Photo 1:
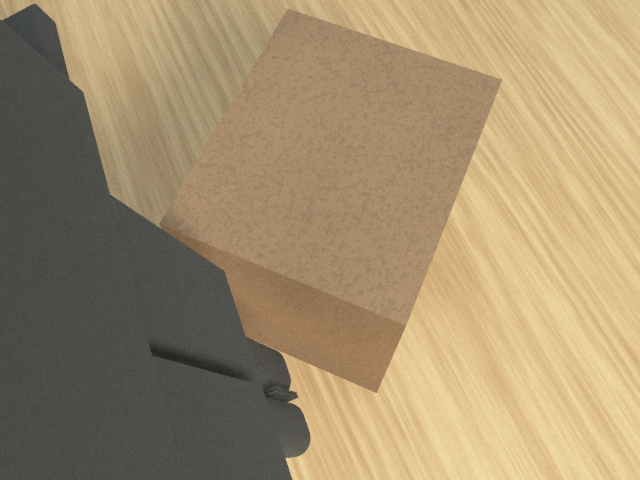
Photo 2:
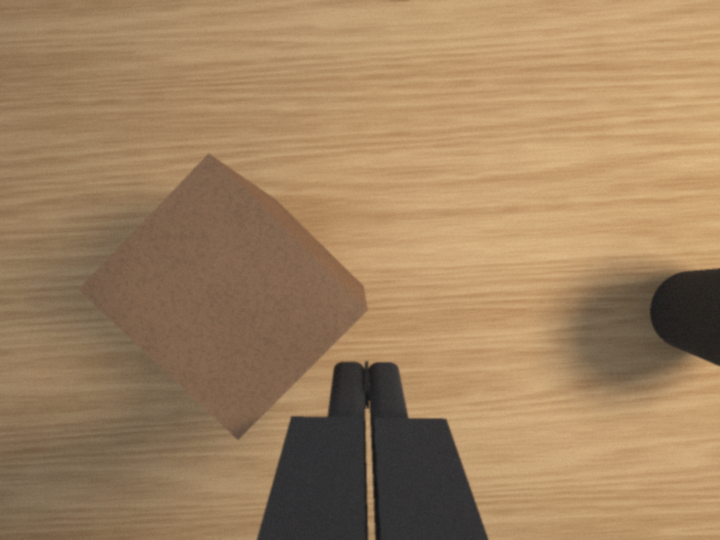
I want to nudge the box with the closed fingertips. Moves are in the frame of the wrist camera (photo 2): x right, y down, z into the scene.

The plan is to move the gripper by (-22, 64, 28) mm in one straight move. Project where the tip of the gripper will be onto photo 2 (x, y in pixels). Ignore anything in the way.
(324, 473)

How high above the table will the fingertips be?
29 mm

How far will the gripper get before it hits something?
All the way
